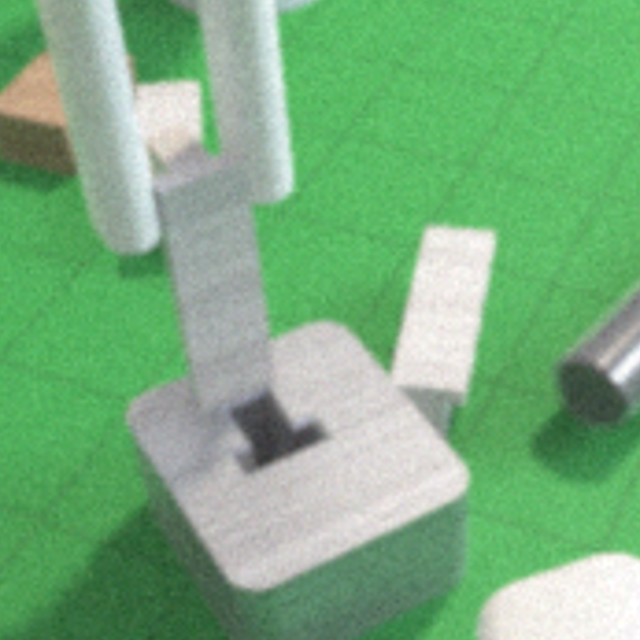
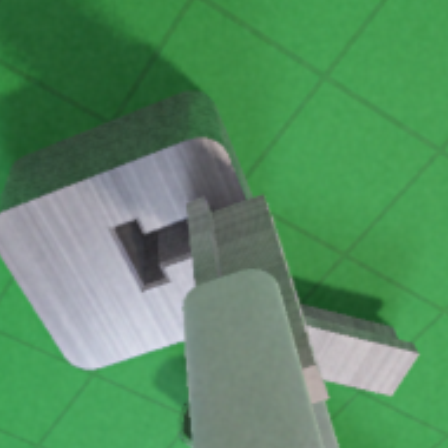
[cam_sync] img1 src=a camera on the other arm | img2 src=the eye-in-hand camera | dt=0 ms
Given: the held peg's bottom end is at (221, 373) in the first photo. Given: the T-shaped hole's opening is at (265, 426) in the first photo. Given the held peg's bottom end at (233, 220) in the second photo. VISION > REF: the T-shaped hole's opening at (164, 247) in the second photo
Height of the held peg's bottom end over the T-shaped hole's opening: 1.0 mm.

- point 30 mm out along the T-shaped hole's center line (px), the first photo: (248, 315)
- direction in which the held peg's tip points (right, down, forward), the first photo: [0.03, 0.67, 0.75]
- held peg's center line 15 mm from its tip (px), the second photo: (241, 257)
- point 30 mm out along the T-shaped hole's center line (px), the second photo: (168, 330)
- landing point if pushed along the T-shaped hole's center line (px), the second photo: (233, 217)
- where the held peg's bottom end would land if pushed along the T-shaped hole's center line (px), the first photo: (222, 376)
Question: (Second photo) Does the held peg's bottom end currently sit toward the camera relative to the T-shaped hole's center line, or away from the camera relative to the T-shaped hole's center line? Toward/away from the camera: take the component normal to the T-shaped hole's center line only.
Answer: toward
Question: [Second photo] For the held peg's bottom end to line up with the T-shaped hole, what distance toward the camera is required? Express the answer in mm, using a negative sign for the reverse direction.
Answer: -6
